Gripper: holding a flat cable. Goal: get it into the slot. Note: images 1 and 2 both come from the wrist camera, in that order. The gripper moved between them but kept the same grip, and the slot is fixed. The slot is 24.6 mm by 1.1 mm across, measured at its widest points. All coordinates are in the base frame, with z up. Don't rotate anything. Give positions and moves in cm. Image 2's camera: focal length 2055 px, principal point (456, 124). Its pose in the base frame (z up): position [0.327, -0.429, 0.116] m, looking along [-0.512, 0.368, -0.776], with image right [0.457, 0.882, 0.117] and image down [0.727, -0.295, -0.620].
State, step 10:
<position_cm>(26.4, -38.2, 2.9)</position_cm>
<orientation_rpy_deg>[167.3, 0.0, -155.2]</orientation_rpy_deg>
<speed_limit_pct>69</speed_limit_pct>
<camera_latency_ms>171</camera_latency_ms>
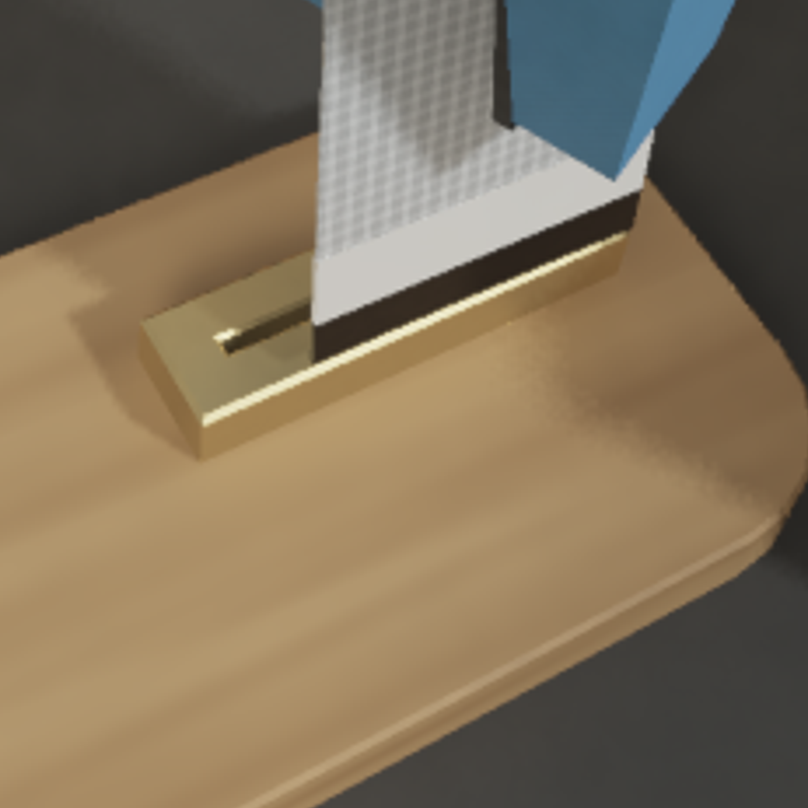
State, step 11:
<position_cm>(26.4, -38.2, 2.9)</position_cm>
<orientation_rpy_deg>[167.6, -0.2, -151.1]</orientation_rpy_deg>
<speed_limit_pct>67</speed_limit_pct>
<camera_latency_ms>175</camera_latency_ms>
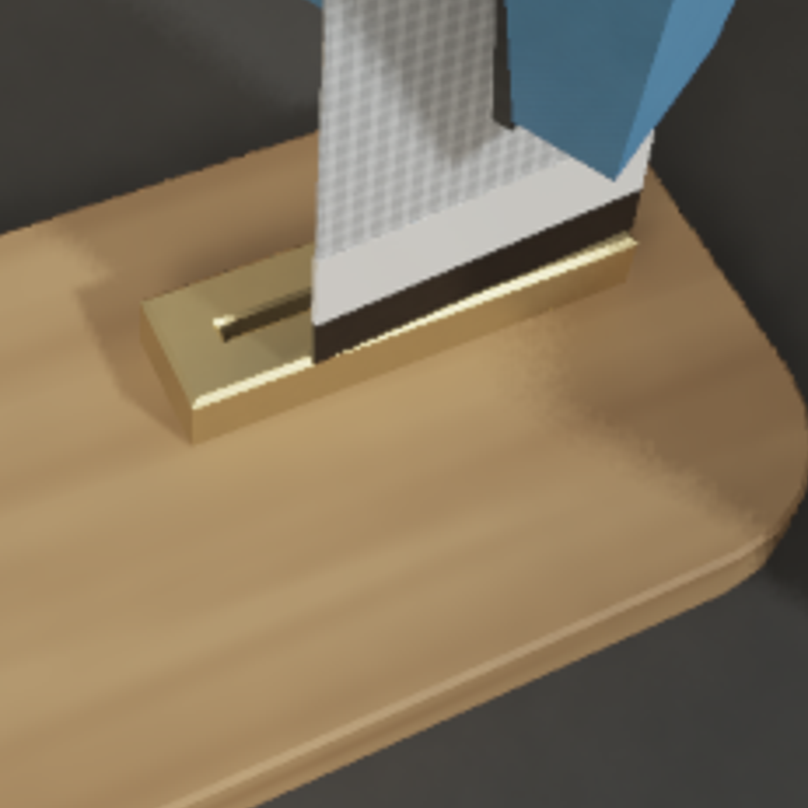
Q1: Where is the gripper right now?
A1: (26.4, -38.2, 2.9)
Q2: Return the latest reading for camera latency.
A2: 175 ms
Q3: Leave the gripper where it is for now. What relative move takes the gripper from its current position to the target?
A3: (0.0, 0.0, 0.0)
